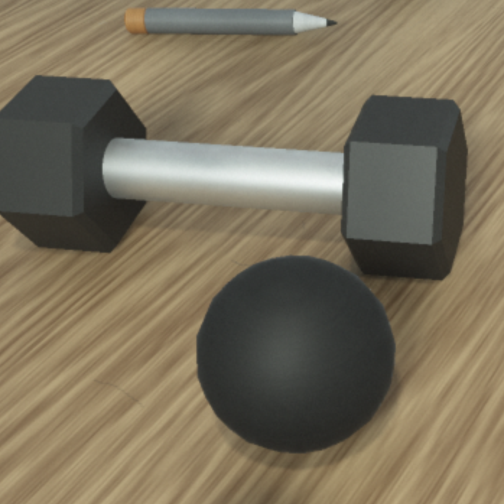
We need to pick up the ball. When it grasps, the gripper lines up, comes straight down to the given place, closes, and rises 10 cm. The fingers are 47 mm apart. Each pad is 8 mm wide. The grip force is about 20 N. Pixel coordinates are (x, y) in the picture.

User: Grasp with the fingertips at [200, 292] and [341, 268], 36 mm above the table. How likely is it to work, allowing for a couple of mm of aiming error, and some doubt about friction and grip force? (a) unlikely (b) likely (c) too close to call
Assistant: a
